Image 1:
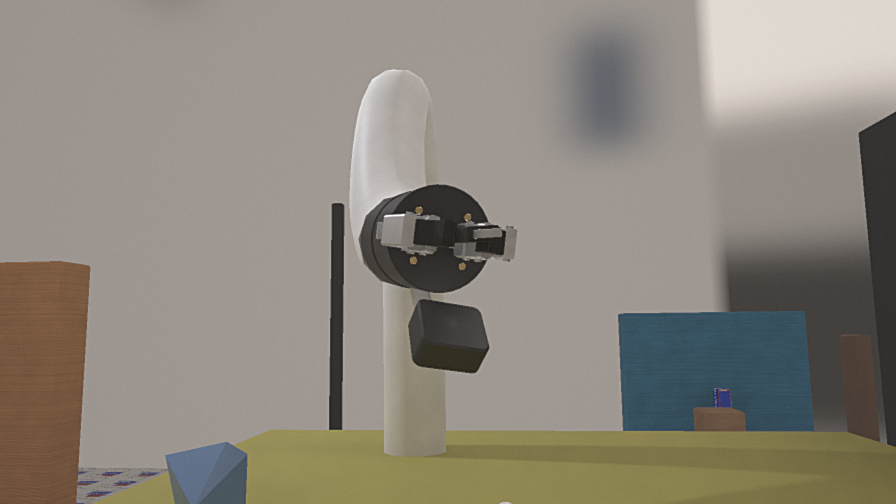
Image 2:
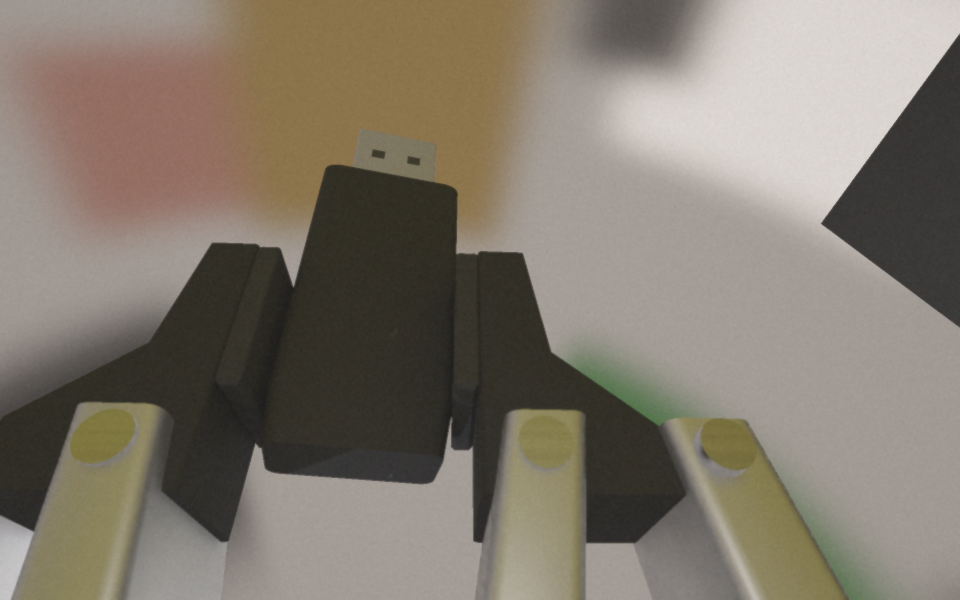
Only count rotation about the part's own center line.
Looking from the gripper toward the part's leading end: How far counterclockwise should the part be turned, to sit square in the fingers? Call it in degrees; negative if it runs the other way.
+11
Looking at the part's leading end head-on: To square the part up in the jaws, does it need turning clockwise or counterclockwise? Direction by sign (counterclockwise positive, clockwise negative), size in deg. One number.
-11
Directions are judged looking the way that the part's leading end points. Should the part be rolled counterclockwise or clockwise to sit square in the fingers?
counterclockwise
